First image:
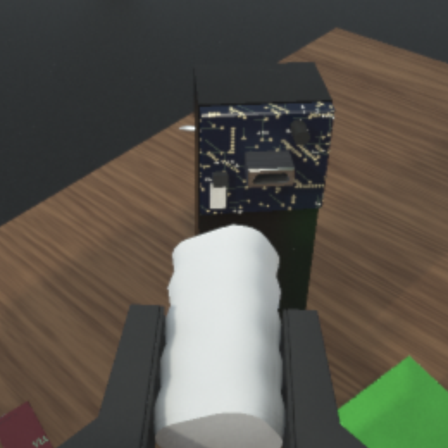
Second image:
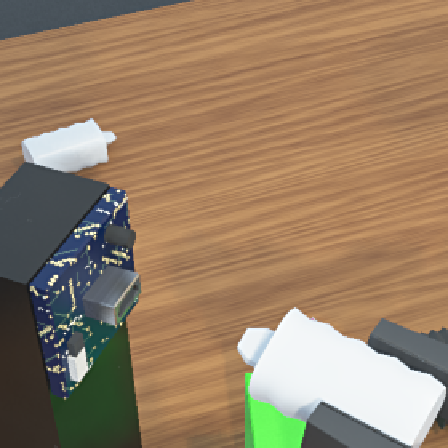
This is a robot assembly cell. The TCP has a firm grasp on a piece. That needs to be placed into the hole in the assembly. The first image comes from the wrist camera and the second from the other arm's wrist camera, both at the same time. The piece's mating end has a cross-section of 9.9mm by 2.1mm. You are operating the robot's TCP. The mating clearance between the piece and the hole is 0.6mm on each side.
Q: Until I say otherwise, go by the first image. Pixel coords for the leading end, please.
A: [226, 228]
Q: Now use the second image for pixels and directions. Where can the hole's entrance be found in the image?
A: [128, 299]
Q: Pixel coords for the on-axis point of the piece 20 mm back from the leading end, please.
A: [316, 375]
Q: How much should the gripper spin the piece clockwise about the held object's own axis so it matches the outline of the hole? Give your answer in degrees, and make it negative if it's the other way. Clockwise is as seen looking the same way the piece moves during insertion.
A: 29.0
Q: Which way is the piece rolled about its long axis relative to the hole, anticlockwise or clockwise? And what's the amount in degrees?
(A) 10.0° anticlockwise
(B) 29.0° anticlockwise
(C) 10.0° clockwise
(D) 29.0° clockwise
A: B
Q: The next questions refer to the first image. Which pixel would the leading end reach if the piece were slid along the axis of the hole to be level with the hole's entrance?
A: [212, 128]
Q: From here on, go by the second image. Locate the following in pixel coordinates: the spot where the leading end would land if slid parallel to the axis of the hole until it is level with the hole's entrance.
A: [86, 289]
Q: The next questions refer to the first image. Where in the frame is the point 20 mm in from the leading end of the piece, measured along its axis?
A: [224, 302]
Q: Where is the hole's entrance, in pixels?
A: [271, 178]
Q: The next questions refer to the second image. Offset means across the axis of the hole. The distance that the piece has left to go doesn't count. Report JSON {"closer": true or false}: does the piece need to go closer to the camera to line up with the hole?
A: {"closer": false}
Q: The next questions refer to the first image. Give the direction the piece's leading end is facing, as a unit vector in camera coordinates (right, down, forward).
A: [0.01, -0.59, 0.81]
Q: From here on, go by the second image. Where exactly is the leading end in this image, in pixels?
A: [243, 338]
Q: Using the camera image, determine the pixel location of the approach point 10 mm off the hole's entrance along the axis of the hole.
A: [161, 309]
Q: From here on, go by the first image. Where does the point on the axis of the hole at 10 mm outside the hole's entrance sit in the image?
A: [276, 198]
